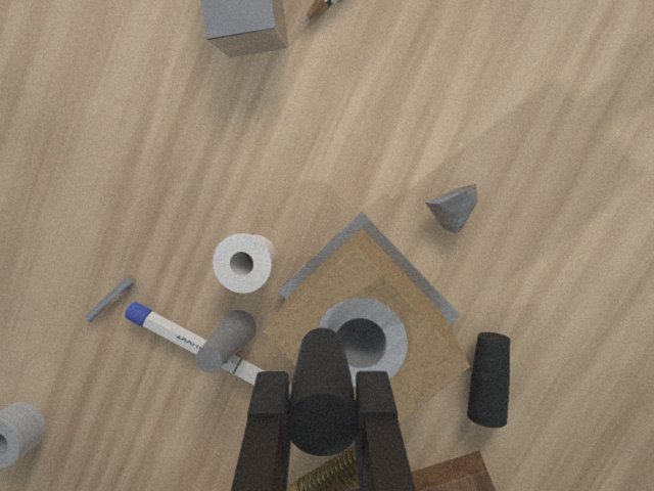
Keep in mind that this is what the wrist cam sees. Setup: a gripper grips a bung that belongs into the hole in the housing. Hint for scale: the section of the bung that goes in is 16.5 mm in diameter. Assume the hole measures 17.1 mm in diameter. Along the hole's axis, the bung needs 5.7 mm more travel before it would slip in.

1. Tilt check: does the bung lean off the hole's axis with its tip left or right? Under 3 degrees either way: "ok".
left
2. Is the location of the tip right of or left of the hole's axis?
left
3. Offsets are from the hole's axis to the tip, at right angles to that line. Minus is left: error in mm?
-12.0 mm
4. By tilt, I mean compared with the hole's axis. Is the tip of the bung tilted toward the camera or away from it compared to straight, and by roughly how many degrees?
Toward the camera, 6.4°
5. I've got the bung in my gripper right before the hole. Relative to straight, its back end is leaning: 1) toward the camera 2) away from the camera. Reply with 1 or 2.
2
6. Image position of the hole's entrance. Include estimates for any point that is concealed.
(360, 343)
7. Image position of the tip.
(322, 347)
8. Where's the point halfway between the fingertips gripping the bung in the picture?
(322, 410)
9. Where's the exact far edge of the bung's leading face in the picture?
(318, 365)
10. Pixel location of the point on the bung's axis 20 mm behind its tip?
(322, 382)
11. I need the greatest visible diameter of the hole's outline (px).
52
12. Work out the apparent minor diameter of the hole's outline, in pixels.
49
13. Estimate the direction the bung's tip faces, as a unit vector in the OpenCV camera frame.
[0.00, -0.26, 0.96]
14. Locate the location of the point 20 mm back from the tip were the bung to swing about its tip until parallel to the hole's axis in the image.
(313, 373)
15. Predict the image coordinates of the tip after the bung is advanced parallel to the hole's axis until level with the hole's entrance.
(324, 340)
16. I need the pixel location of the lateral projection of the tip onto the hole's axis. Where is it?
(360, 349)
